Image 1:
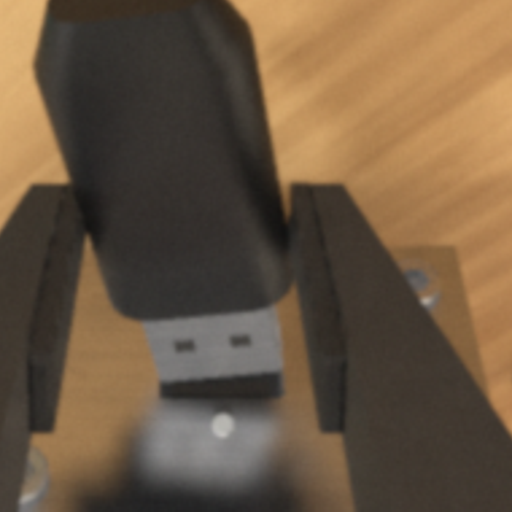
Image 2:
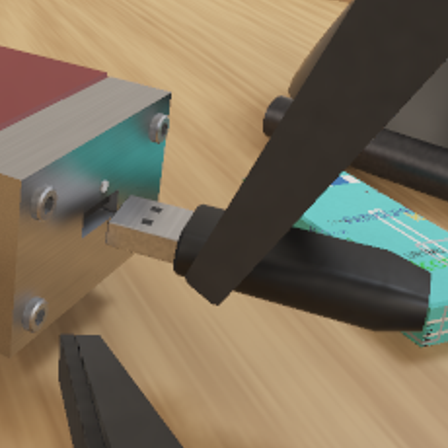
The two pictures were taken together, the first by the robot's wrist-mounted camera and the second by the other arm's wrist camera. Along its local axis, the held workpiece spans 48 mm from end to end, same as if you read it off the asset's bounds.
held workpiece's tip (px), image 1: [220, 356]
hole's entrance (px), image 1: [221, 375]
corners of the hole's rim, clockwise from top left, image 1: [159, 353], [281, 352], [285, 398], [158, 399]
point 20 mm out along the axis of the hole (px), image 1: [225, 249]
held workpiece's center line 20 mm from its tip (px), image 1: [187, 226]
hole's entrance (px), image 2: [100, 213]
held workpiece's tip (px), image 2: [117, 219]
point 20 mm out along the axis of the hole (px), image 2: [210, 251]
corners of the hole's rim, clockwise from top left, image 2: [83, 213], [118, 188], [116, 213], [81, 239]
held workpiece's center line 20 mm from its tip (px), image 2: [236, 250]
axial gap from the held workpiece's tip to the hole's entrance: 3.3 mm
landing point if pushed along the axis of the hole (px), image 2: [100, 213]
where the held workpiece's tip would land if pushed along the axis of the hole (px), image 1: [220, 375]

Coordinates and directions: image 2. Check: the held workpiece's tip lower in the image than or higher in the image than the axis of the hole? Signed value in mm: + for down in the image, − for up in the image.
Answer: -0.1

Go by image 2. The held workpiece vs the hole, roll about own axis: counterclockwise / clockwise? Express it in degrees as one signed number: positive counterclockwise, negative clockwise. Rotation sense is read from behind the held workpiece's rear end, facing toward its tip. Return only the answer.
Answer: -1

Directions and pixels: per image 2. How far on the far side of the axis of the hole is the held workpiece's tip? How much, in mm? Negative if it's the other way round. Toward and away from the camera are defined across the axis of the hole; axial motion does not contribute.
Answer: 0.1

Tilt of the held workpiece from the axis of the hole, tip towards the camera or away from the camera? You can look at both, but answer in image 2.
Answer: towards

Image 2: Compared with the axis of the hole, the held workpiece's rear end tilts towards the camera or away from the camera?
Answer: away

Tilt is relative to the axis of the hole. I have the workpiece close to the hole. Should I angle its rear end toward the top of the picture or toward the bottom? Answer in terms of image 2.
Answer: Bottom

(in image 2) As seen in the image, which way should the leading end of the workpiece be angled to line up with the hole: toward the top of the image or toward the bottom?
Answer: top
